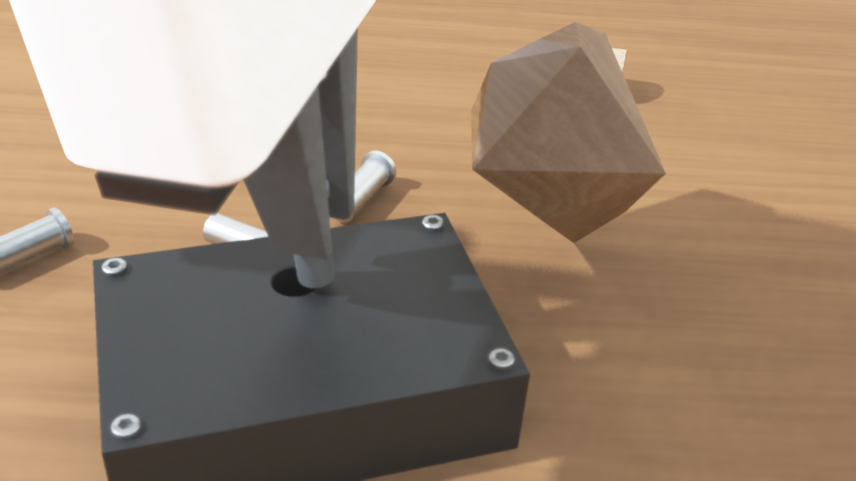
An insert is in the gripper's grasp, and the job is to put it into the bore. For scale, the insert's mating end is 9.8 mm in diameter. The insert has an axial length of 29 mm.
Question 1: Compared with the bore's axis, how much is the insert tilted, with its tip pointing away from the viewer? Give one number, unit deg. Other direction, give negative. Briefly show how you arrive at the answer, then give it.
Tip at (316, 275)
10 mm back along its center line: (311, 246)
If it were straight, that would be at (315, 245)
The difference has a component of 1.0 px toward the viewer
At about 2.42 px/mm, that's 1.0 / 2.42 = 0.4 mm
Its top leans asin(0.4 / 10) = 2° that way, so its tip points away from the viewer
Answer: 2

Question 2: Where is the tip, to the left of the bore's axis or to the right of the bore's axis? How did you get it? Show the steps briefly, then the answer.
Tip at (316, 275), bore at (295, 280)
Gap along the axis ≈ 3.2 mm
Pushed straight in, it lands at (316, 284)
Its miss has a component of 21.6 px to the right
Scale that way ≈ 3.82 px/mm
Offset = 21.6 / 3.82 = 5.7 mm
Answer: Right

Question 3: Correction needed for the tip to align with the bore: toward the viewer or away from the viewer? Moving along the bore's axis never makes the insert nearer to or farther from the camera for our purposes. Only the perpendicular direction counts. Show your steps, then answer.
Tip at (316, 275), bore at (295, 280)
Gap along the axis ≈ 3.2 mm
Pushed straight in, it lands at (316, 284)
Its miss has a component of 4.4 px toward the viewer
Scale that way ≈ 2.45 px/mm
Offset = 4.4 / 2.45 = 1.8 mm
Answer: Away

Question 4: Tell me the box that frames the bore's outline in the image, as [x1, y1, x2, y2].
[271, 266, 318, 295]

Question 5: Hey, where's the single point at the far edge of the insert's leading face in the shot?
(316, 262)

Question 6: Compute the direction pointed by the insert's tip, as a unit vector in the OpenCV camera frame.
[0.05, 0.76, 0.65]

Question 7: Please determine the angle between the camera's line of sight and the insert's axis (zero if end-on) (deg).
48

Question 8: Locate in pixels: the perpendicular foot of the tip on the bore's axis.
(294, 271)
